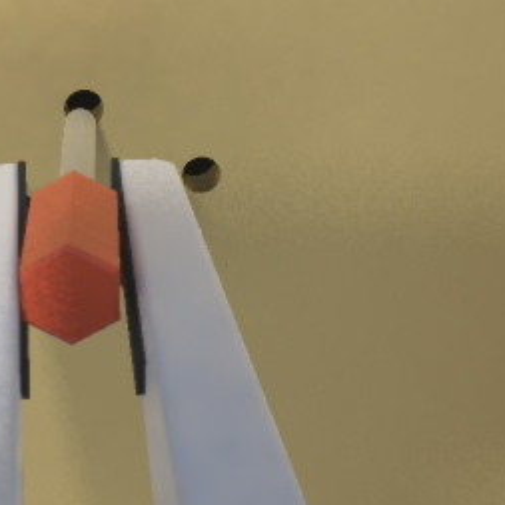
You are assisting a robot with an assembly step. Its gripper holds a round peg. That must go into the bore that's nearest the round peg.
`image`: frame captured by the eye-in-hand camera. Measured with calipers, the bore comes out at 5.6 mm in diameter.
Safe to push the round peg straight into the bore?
No. Swing the round peg's rear end 2° right, pivoting on its leading end. Shift the round peg 0.7 mm right and 0.9 mm towards the camera. Then push it straight in.
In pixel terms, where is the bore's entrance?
(83, 108)
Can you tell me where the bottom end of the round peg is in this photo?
(80, 123)
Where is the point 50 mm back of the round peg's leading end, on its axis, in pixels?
(71, 281)
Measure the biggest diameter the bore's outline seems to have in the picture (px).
40 px
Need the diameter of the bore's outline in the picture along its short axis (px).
38 px
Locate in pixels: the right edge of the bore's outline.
(103, 107)
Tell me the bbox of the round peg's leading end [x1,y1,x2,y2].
[64, 109, 95, 138]
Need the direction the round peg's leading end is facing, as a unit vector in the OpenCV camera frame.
[0.05, -0.36, 0.93]
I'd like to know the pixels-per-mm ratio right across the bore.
7.1
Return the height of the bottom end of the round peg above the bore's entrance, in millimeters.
4.0 mm
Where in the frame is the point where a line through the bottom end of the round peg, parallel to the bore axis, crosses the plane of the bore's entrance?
(79, 115)
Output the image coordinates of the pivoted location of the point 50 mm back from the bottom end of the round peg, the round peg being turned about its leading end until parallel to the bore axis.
(91, 282)
